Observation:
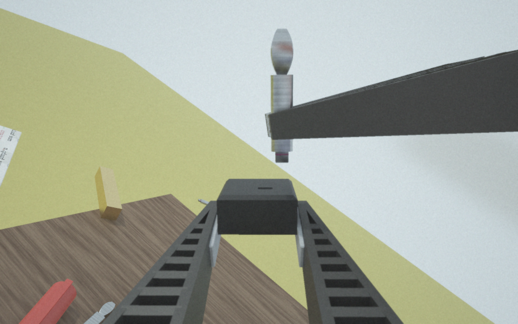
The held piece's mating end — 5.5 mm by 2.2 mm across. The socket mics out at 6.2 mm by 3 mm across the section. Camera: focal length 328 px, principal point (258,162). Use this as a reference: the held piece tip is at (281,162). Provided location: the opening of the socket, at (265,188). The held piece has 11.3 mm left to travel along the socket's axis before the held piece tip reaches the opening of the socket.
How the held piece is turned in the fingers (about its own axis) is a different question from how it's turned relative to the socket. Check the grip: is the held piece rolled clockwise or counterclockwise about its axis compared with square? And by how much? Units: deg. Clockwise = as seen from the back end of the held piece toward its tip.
Unclear from this view: somewhere between 34° clockwise and 2° counterclockwise. I'd look again from closer, or from another side.
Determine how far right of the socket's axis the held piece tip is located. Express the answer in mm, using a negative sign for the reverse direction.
7.1
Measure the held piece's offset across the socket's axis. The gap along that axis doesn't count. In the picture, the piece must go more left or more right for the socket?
More left
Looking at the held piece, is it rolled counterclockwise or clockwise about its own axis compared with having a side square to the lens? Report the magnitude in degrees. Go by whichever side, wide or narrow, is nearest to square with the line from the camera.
Hard to tell from this view: somewhere between 27° clockwise and 9° counterclockwise. I'd look again from closer, or from another side.
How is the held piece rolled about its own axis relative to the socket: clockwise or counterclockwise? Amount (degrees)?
Unclear from this view: probably between 15° clockwise and 21° counterclockwise. I'd look again from closer, or from another side.
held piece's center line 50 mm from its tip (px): (281,36)
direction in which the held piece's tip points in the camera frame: [0.02, 0.98, 0.21]
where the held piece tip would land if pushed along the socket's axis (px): (281,188)
